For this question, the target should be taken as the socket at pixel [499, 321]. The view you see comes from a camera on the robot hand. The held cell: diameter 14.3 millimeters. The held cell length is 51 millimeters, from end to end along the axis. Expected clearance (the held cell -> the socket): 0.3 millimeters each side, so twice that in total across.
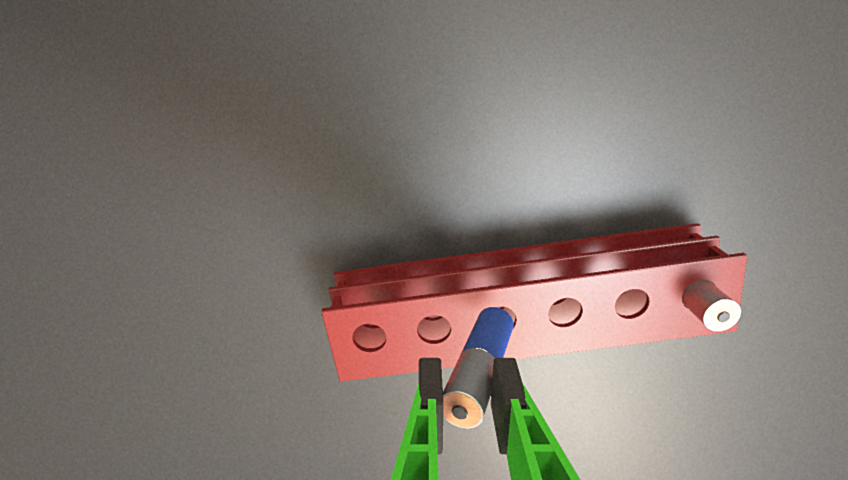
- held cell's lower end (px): (495, 321)
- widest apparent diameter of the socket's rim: 35 px
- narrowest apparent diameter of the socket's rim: 29 px
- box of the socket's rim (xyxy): [482, 306, 516, 335]
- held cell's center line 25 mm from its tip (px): (480, 360)
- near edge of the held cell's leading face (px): (491, 306)
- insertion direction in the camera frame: [-0.02, -0.39, 0.92]
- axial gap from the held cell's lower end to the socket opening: 14.4 mm
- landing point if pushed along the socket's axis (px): (490, 303)
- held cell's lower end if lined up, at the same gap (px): (505, 340)
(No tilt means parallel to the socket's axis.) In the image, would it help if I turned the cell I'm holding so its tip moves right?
No
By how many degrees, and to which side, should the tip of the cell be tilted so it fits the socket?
21° to the left
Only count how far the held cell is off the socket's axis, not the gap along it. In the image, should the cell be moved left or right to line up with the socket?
Right
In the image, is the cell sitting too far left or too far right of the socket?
Left
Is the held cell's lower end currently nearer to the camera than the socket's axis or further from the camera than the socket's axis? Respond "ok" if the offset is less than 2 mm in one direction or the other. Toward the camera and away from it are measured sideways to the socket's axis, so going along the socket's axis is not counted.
nearer
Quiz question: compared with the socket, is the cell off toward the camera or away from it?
Toward it
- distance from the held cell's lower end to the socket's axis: 10.1 mm
